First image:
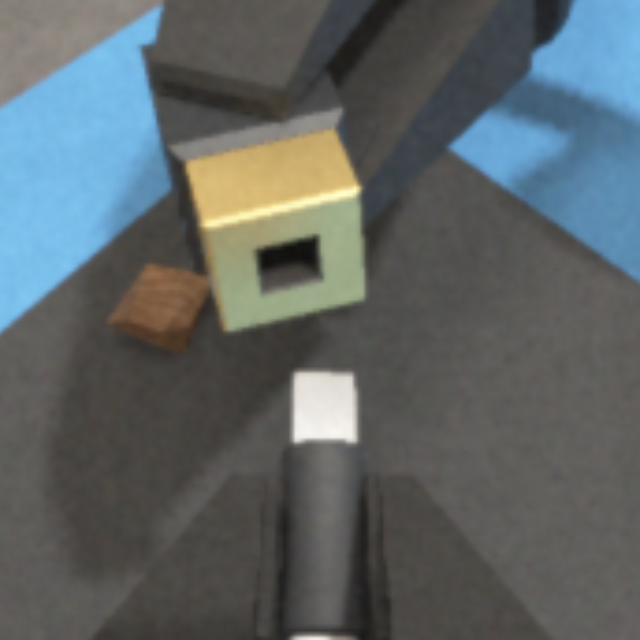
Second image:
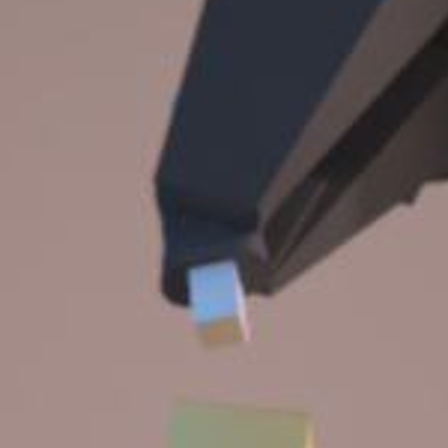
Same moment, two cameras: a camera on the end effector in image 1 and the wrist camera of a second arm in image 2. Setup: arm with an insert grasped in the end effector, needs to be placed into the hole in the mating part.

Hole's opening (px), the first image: [289, 265]
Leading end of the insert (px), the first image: [322, 385]
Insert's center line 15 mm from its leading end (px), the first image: [322, 515]
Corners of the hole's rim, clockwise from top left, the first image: [257, 250], [315, 237], [320, 279], [263, 293]
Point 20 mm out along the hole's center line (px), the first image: [334, 398]
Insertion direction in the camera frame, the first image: [-0.24, -0.76, 0.60]
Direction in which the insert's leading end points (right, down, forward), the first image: [0.00, -0.92, 0.40]
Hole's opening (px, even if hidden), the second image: [246, 429]
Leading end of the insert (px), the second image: [221, 332]
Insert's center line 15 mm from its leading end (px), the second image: [213, 254]
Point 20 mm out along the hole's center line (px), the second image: [265, 293]
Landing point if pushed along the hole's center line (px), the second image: [207, 426]
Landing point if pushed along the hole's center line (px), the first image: [293, 298]
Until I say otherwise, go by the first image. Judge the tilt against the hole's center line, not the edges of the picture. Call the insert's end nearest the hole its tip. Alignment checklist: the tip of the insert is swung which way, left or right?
right
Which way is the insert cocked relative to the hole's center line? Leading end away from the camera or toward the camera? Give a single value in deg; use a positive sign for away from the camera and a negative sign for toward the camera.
-12
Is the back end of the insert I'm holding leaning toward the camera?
No.
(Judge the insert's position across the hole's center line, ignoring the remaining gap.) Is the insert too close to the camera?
No.
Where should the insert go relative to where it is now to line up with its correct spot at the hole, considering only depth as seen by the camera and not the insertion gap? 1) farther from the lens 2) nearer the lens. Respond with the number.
2
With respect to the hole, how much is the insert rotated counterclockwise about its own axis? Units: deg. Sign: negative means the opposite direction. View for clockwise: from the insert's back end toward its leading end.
-7
